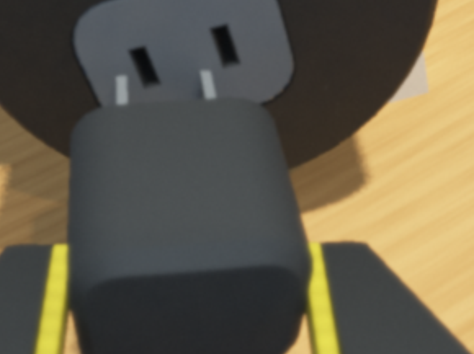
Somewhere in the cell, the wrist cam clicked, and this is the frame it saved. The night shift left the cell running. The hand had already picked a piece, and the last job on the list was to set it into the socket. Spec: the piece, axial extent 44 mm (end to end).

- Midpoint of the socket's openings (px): (184, 57)
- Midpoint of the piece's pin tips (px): (163, 88)
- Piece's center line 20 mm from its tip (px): (174, 180)
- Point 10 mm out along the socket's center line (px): (185, 97)
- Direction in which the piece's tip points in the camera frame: [-0.08, -0.55, 0.83]
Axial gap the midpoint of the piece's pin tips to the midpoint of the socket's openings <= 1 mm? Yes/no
Yes
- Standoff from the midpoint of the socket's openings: 0.8 mm
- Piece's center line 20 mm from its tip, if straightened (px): (161, 178)
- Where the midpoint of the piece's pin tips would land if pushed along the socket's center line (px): (163, 85)
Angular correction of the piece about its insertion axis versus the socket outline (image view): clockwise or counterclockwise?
counterclockwise
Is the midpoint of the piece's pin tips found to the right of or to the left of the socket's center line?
Left
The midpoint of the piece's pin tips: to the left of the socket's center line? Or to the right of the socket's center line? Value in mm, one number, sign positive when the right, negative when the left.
-3.1
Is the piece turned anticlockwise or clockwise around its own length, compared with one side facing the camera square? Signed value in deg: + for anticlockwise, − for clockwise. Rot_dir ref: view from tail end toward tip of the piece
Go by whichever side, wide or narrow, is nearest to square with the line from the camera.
-4
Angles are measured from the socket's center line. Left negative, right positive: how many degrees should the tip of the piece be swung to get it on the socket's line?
5°
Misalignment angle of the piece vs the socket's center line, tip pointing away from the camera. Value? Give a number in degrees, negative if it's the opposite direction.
-1
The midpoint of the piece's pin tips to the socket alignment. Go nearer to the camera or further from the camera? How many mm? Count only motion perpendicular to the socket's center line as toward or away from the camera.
Nearer, 5.3 mm
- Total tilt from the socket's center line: 5°
